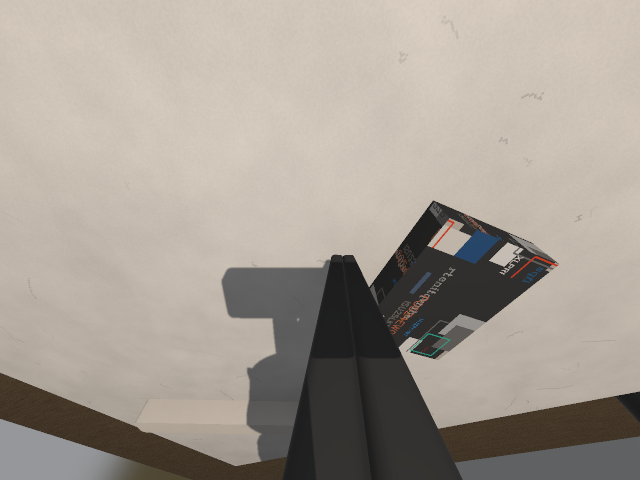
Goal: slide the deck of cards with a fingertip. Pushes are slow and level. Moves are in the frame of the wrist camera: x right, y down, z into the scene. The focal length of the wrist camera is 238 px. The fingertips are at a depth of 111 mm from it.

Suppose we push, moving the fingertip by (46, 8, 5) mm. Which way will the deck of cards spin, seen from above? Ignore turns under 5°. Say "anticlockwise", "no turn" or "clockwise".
clockwise
